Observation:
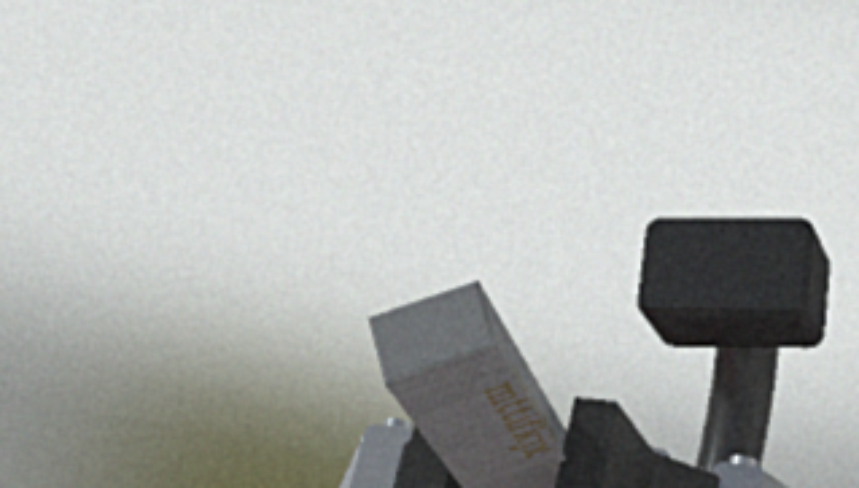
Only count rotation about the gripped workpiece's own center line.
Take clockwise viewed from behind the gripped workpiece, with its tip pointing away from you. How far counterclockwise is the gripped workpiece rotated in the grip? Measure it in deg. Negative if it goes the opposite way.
-27
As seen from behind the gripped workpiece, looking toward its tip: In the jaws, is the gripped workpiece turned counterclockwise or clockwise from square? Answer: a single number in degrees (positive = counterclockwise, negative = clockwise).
-27
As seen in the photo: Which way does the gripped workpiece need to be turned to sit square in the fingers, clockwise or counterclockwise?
Clockwise
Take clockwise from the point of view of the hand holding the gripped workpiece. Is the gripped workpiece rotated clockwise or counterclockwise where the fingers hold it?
Clockwise
